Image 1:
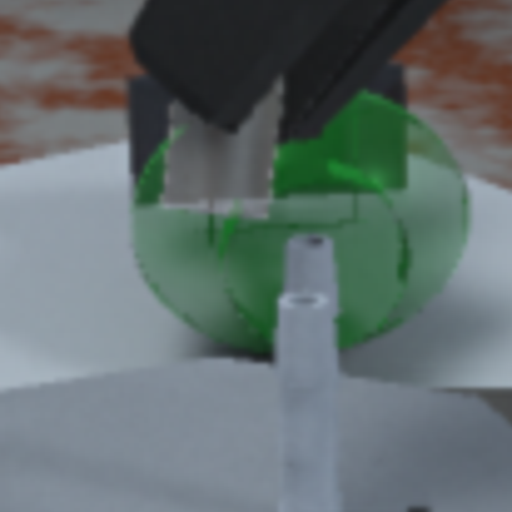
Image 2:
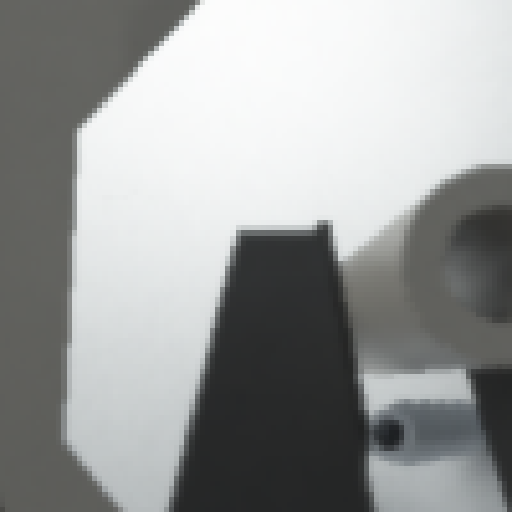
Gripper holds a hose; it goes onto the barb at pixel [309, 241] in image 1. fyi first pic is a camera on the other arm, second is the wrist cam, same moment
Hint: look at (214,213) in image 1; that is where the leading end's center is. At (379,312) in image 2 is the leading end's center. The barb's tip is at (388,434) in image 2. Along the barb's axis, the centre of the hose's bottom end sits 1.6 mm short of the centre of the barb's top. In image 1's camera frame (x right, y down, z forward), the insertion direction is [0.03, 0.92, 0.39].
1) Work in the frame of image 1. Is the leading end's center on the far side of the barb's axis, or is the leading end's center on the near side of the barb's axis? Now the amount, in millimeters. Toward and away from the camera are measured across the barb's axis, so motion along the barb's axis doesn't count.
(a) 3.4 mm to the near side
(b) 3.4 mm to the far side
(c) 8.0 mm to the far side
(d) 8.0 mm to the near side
b
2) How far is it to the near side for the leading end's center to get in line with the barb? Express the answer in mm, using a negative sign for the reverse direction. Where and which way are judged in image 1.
3.4
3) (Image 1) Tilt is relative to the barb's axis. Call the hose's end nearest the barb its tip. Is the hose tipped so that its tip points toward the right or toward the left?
Its tip points toward the left.
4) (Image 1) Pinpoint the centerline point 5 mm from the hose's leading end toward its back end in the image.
(221,153)
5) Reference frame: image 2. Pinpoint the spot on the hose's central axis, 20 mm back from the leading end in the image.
(422,295)
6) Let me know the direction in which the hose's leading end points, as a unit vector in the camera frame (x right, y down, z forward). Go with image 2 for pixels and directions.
[0.00, 0.14, 0.99]
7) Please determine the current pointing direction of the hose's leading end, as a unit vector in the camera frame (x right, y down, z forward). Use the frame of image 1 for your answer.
[-0.12, 0.99, 0.08]
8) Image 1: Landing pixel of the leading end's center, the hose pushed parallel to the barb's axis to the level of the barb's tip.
(215,231)
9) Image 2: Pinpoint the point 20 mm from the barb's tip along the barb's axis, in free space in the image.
(312,441)
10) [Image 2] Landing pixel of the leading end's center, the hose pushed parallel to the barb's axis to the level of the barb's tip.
(385,313)
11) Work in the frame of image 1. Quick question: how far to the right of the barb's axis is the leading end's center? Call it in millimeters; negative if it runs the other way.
-7.8
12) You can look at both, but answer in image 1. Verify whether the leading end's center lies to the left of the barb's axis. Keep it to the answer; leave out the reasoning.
yes
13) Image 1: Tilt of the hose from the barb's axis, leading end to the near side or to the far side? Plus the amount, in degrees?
19° to the near side
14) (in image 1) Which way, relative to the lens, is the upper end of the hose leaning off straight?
Away from the lens
